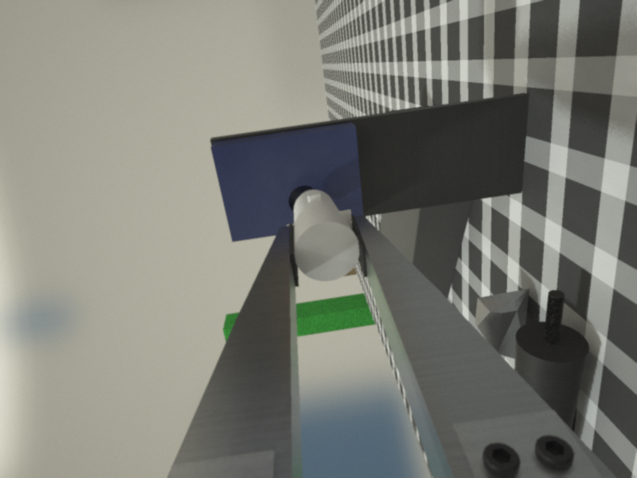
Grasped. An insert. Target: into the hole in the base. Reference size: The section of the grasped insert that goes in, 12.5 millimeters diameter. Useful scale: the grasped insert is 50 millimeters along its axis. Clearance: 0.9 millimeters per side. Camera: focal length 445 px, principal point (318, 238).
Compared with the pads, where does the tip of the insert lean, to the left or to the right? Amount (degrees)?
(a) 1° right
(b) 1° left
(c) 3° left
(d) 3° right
c
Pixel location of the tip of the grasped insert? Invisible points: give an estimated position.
(311, 202)
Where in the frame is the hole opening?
(304, 201)
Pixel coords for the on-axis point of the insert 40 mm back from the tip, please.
(323, 240)
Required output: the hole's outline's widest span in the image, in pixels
32 px
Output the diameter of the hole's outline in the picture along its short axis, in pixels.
30 px
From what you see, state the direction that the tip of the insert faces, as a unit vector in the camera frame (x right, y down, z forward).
[-0.12, -0.41, 0.90]
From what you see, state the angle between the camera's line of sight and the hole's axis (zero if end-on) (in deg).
20°
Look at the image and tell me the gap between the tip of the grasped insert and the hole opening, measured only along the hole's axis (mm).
3 mm
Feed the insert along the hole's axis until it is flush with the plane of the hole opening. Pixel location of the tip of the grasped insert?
(311, 199)
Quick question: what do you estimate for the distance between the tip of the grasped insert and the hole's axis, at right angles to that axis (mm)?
3 mm
